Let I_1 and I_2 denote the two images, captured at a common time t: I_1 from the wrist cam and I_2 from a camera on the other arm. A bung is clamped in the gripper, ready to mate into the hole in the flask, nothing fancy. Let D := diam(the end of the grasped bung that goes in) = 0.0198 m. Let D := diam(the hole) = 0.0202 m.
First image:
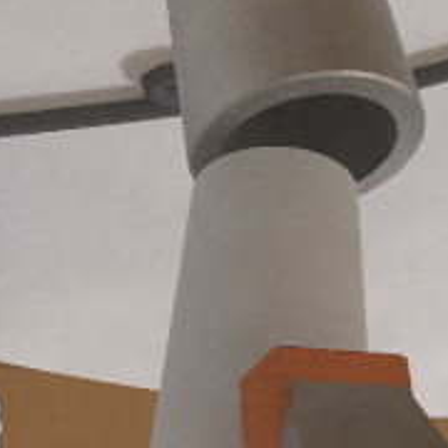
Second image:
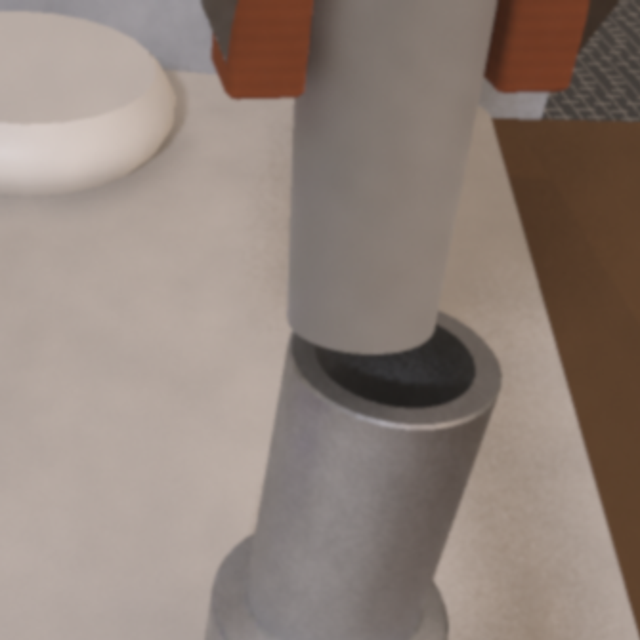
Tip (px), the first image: (274,195)
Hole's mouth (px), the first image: (309,150)
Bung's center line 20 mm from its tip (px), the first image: (267,348)
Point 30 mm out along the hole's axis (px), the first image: (362,384)
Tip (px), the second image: (360,320)
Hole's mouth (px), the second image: (394,356)
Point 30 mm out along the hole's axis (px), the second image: (453,132)
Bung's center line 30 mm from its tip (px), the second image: (388,70)
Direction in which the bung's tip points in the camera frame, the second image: [-0.01, 0.83, 0.55]
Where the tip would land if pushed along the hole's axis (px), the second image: (354,343)
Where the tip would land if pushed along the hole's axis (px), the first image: (270,171)
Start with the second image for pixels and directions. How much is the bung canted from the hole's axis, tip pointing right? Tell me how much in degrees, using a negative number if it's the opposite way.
+6
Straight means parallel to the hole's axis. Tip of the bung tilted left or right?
Right
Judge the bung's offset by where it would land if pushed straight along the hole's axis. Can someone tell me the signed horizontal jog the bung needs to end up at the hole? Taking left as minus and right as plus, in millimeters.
+5 mm
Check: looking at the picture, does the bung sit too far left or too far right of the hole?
Too far left
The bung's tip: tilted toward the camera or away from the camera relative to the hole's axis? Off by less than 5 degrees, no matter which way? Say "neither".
Toward
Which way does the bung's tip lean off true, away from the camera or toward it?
Toward
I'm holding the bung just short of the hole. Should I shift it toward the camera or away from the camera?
I should shift it toward the camera.
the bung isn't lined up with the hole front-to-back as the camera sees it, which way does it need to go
forward, toward the camera
